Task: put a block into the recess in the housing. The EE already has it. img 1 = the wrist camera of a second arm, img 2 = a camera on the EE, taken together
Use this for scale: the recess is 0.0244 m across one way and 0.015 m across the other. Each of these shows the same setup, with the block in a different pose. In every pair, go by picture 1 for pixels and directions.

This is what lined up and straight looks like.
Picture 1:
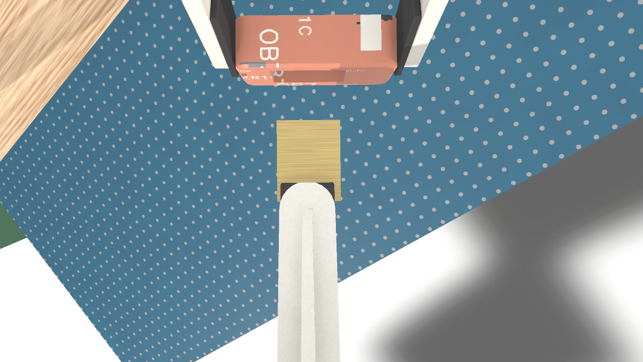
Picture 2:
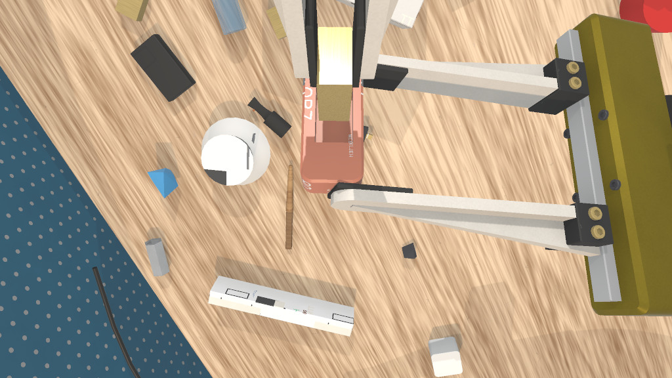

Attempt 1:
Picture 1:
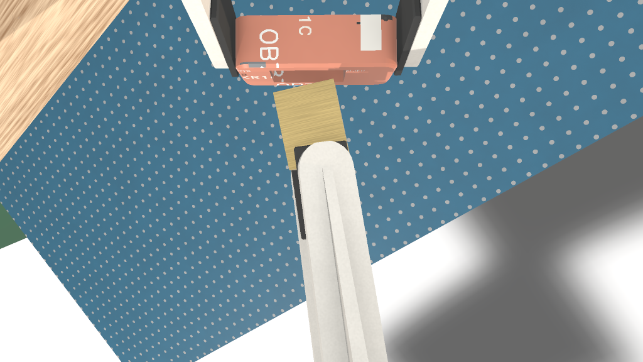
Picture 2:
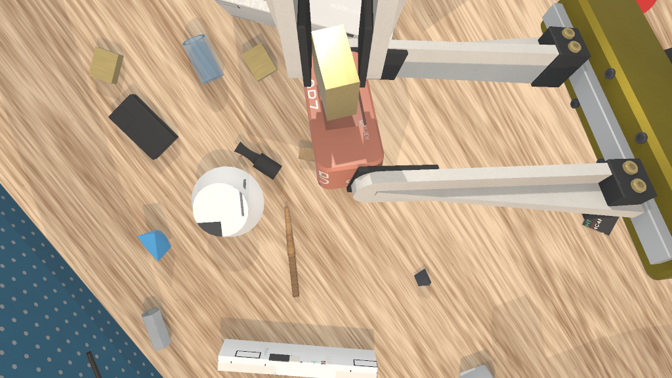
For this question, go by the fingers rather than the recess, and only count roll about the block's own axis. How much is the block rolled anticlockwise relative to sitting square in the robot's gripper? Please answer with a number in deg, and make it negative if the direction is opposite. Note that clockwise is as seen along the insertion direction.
+14.8

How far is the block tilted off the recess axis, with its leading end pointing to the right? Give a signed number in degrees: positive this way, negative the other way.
-11.3

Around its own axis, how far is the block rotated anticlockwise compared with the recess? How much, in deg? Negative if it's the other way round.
+5.7

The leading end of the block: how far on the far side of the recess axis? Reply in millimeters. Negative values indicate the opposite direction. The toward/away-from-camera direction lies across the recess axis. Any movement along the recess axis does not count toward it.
+2.1

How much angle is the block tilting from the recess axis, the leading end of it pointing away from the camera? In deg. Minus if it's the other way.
-0.9

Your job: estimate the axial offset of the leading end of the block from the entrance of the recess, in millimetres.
3.5 mm

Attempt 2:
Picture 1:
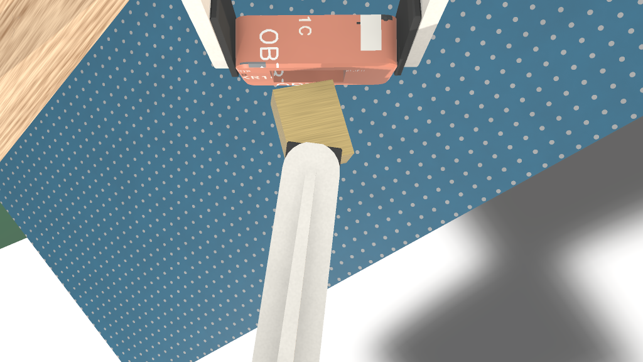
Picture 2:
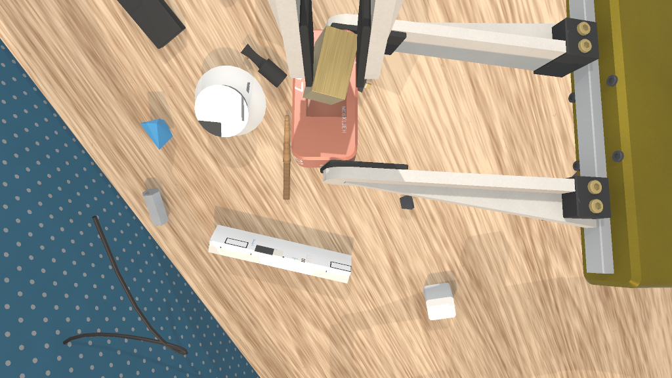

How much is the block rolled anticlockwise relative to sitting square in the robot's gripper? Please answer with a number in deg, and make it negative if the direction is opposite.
-12.7

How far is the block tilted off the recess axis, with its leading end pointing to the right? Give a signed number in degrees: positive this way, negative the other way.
-14.2

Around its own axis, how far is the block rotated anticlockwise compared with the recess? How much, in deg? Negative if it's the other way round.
-11.4

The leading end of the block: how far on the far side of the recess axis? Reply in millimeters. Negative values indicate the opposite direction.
+1.3

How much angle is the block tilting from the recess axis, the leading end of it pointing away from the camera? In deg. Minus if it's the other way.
+10.8

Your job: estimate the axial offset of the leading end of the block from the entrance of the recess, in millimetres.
4.7 mm
